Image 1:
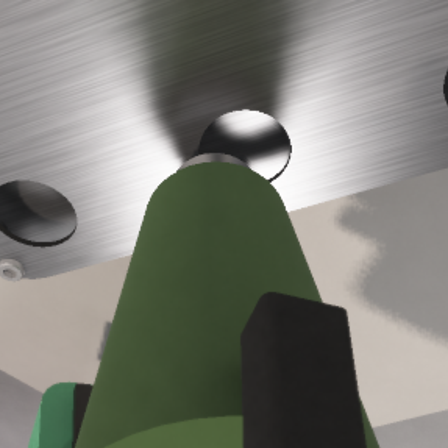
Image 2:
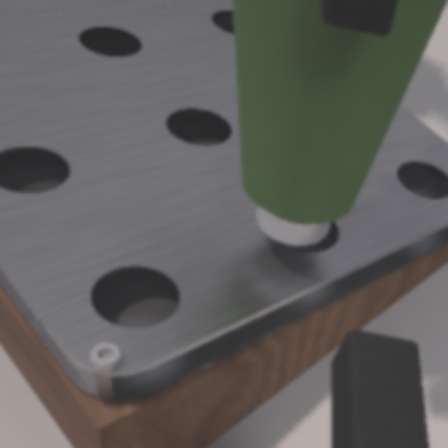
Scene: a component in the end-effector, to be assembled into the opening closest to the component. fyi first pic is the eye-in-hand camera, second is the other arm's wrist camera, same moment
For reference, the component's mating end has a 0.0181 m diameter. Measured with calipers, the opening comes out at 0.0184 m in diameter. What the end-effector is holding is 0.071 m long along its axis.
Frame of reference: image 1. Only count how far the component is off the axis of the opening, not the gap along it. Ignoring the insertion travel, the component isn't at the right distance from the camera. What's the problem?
It's too far from the camera.

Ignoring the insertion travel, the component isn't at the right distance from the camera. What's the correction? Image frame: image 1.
Bring it closer to the camera.

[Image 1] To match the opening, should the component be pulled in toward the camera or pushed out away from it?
Pulled in

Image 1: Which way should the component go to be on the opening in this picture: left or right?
right

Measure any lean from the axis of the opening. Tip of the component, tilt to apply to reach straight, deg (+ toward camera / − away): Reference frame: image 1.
3°

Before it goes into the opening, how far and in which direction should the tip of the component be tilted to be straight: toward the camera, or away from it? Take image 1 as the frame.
3° toward the camera

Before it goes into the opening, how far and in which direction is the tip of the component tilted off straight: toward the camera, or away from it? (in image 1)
3° away from the camera

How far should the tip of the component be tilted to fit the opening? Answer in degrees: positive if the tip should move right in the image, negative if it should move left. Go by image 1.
+2°
